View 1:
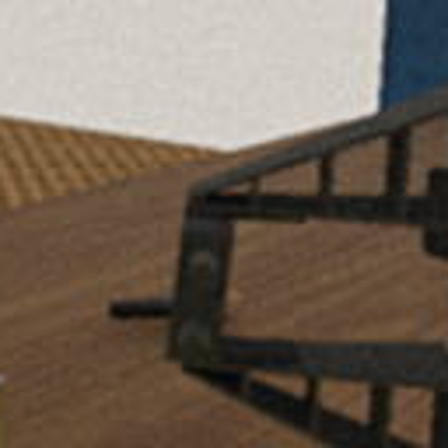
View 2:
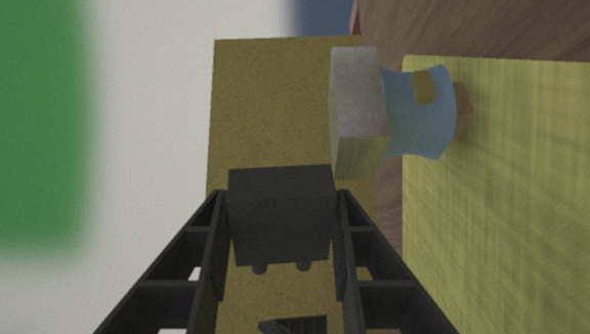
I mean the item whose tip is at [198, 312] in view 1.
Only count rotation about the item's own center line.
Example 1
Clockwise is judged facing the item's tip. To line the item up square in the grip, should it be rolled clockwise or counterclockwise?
counterclockwise

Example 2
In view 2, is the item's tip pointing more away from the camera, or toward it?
away

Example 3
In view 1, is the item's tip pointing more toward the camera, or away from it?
toward
